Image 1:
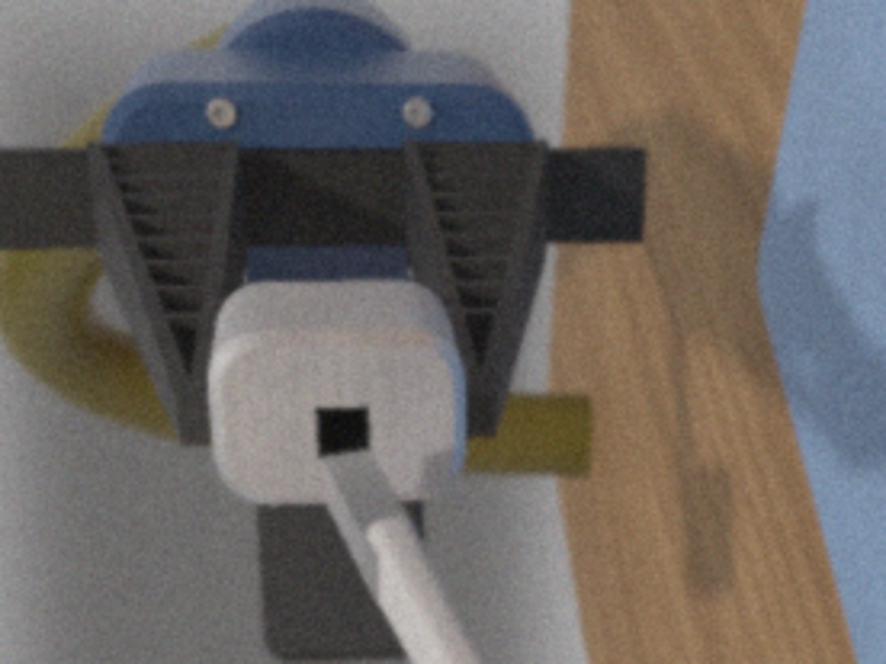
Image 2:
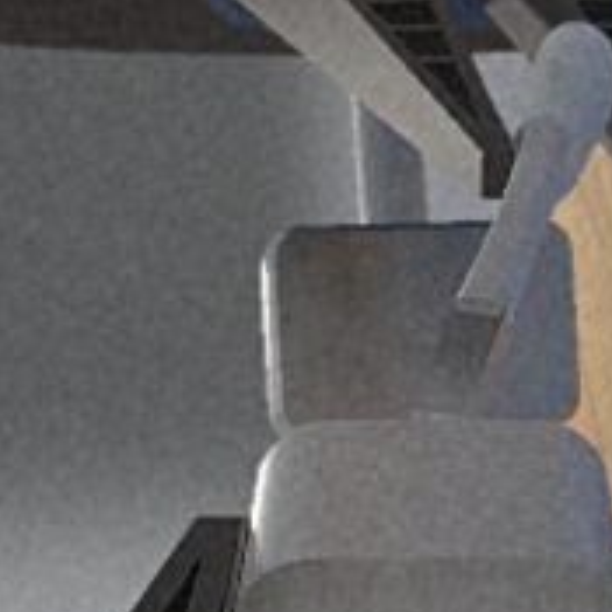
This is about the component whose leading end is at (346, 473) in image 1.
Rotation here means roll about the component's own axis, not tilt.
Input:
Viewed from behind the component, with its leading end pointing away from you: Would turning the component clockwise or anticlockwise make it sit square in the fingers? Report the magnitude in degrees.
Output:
3° anticlockwise
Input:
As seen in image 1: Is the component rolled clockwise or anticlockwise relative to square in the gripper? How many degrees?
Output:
3° clockwise
